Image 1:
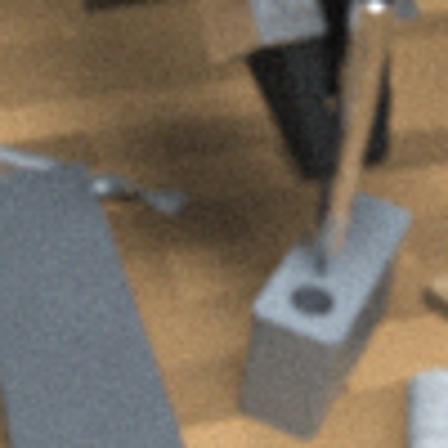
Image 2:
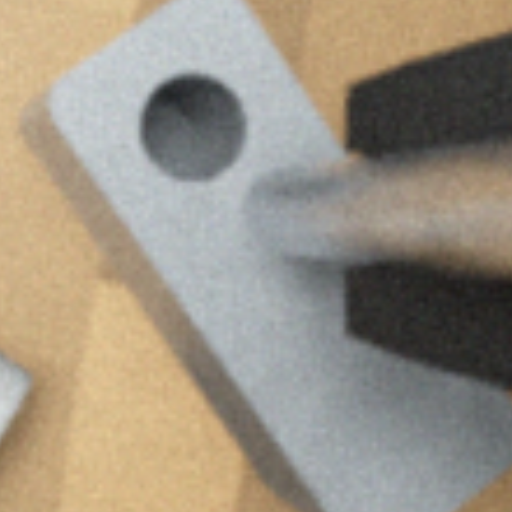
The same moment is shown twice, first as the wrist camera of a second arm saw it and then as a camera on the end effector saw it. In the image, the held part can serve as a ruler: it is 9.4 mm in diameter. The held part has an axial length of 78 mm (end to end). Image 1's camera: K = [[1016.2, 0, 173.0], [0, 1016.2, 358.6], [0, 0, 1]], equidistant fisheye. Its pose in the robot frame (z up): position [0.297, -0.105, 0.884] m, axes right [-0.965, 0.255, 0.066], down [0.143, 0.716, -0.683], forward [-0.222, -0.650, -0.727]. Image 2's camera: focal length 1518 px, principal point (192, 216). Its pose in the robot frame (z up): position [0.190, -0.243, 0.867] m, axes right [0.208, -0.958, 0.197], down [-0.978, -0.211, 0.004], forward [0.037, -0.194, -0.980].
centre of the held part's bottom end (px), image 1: (319, 267)
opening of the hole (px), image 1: (312, 300)
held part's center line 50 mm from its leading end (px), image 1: (354, 106)
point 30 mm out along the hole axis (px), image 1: (332, 207)
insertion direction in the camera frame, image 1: [-0.07, 0.68, 0.73]
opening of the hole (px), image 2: (193, 127)
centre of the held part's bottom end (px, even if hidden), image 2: (284, 210)
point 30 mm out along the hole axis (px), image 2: (263, 109)
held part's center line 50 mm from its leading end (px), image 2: (459, 210)
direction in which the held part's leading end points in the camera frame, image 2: [-0.20, 0.00, 0.98]
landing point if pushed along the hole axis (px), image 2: (283, 210)
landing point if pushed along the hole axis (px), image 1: (319, 268)
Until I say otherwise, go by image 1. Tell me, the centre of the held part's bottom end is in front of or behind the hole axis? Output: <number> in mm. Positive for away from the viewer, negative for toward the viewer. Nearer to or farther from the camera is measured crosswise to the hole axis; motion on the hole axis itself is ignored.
13
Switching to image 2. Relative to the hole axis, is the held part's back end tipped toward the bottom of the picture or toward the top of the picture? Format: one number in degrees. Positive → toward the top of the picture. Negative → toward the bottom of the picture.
0
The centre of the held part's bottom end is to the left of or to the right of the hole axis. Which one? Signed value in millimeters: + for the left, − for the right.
-10
